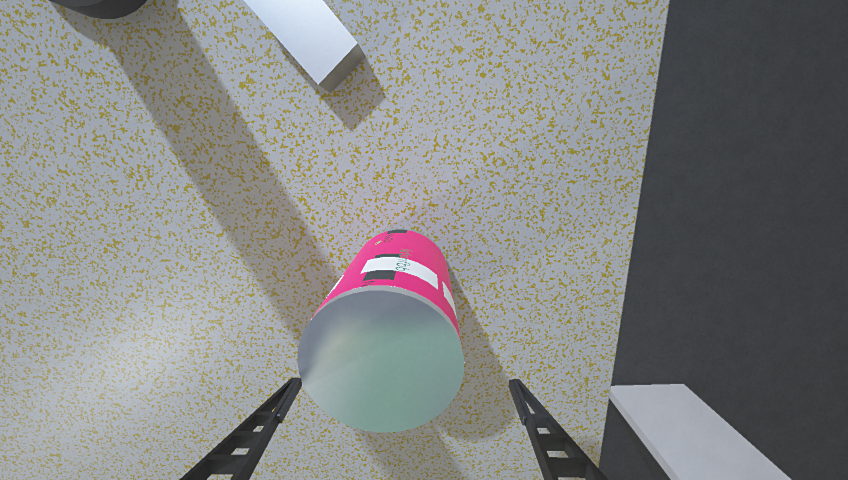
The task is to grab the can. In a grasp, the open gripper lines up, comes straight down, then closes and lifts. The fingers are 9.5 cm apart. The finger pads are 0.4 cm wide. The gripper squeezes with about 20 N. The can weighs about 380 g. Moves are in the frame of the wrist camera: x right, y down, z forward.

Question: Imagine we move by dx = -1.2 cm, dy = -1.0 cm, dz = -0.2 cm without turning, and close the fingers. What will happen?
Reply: It's held firmly, and lifts cleanly.

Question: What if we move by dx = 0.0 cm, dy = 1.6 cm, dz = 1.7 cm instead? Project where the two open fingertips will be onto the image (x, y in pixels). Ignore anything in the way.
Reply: (315, 396) and (499, 397)

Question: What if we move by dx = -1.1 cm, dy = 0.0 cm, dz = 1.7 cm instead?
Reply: (294, 366) and (478, 367)

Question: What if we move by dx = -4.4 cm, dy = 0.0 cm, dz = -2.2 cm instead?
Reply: (164, 409) and (410, 410)

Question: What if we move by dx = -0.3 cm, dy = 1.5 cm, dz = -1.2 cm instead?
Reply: (283, 430) and (509, 432)

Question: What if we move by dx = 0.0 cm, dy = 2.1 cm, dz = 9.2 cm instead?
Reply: (350, 352) and (474, 352)

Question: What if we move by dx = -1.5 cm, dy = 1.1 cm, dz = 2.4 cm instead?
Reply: (292, 379) and (467, 380)

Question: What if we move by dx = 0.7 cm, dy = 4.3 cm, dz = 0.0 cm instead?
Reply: (317, 475) and (523, 477)

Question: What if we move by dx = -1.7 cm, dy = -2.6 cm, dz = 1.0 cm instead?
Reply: (275, 318) and (467, 319)
